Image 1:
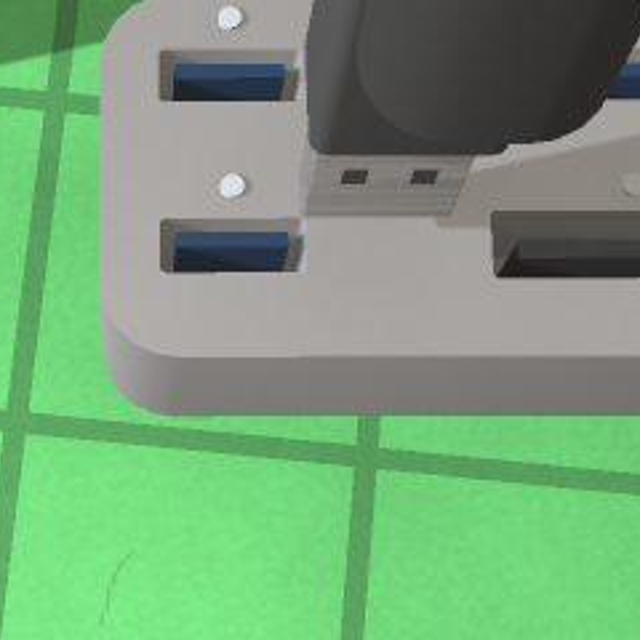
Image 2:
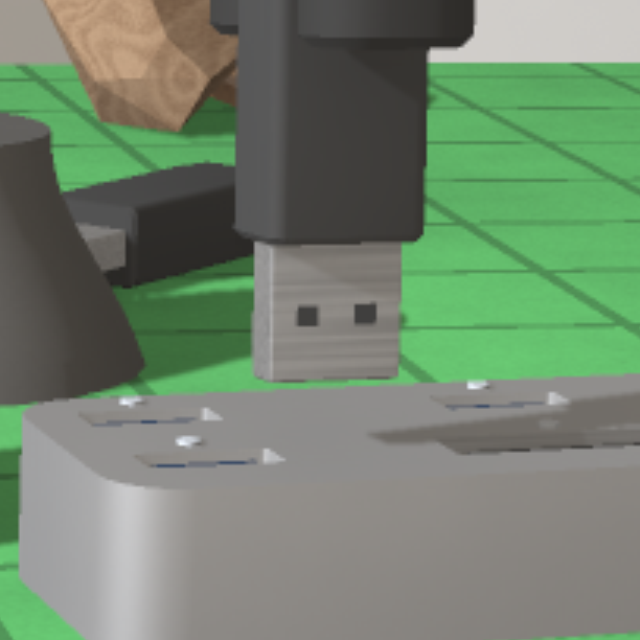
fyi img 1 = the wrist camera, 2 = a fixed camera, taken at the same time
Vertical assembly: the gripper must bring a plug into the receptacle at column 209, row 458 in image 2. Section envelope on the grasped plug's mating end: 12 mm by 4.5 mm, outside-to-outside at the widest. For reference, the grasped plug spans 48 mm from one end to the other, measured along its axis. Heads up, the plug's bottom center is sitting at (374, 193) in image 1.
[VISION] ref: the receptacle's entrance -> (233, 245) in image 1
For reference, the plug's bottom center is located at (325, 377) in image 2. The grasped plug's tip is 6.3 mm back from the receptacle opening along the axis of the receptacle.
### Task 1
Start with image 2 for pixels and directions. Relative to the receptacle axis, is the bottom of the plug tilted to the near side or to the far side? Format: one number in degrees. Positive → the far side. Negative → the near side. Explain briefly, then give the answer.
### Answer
Bottom at (325, 377)
20 mm back along its center line: (330, 144)
If it were straight, that would be at (336, 147)
The difference has a component of 3.2 px to the far side
At about 1.9 px/mm, that's 3.2 / 1.9 = 1.7 mm
Its back end leans asin(1.7 / 20) = 5° that way, so its bottom points to the near side
So: -5
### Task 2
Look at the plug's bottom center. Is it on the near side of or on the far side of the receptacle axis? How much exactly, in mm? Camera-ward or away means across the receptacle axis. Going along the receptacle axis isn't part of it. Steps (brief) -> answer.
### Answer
Image 2: bottom at (325, 377), receptacle at (209, 458)
Image 1: bottom at (374, 193), receptacle at (233, 245)
Let g be the gap along the axis, d the offset away from image 2's camera, and s the offset to the right in image 2
s ≈ 9.7 mm
In image 2 it looks 7.3 mm out along the axis: 0.97 g + 0.24 d = 7.3
In image 1 it looks 5.6 mm out along the axis: 0.44 g + 0.88 d - 0.18 s = 5.6
Solving: g = 6.2 mm, d = 5.2 mm
So: 5.2 mm to the far side
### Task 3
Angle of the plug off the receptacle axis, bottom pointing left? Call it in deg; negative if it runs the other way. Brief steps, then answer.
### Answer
Bottom at (325, 377)
20 mm back along its center line: (330, 144)
If it were straight, that would be at (336, 147)
The difference has a component of 5.9 px left
At about 11.8 px/mm, that's 5.9 / 11.8 = 0.5 mm
Its back end leans asin(0.5 / 20) = 1° that way, so its bottom points right
So: -1
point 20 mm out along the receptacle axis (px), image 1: (254, 115)
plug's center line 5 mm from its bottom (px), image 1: (386, 156)
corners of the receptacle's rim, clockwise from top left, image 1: (159, 218), (305, 217), (307, 272), (159, 272)
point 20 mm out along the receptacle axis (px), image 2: (218, 227)
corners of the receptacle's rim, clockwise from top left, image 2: (131, 454), (267, 447), (287, 461), (149, 468)
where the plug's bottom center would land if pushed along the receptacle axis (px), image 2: (321, 448)
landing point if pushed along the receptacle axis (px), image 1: (361, 230)
